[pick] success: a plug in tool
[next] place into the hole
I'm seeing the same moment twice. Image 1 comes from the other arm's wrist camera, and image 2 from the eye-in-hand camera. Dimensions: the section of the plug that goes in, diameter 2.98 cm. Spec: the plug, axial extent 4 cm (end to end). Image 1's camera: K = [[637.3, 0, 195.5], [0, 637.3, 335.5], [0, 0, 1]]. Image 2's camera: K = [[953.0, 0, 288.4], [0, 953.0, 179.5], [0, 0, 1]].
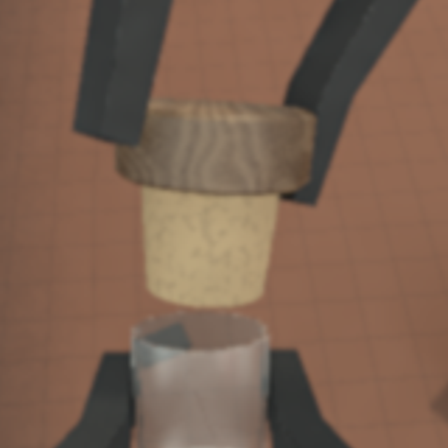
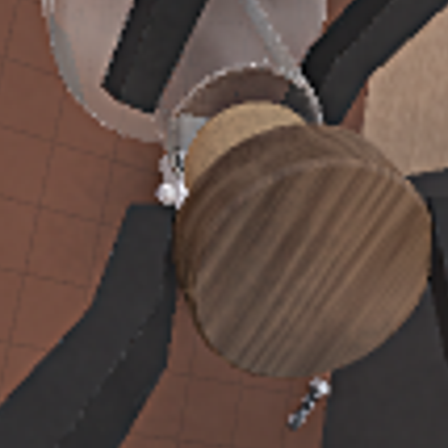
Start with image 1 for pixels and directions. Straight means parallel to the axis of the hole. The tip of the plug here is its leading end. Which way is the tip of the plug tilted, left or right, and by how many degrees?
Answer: Left, 4 degrees

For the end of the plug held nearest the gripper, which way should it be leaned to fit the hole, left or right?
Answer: left

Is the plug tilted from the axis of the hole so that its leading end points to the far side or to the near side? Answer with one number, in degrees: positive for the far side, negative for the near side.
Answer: 6

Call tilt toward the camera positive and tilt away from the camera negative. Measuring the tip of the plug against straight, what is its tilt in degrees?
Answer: -6°
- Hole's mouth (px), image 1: (200, 329)
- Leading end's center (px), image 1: (204, 286)
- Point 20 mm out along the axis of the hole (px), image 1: (199, 244)
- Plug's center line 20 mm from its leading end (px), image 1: (209, 200)
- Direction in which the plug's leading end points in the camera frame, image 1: [-0.05, 0.91, 0.40]
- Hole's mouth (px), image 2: (246, 136)
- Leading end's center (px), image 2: (251, 166)
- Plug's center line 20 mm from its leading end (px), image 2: (281, 217)
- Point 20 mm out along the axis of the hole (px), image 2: (273, 193)
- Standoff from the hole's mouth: 10.2 mm
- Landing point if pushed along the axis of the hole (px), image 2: (238, 138)
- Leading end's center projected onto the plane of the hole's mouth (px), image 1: (205, 327)

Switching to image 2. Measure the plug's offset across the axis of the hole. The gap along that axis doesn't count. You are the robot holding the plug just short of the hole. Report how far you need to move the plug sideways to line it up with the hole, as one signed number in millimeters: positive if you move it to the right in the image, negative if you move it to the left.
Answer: +1.6 mm

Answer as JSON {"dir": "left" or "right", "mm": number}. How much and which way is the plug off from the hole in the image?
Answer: {"dir": "left", "mm": 1.6}
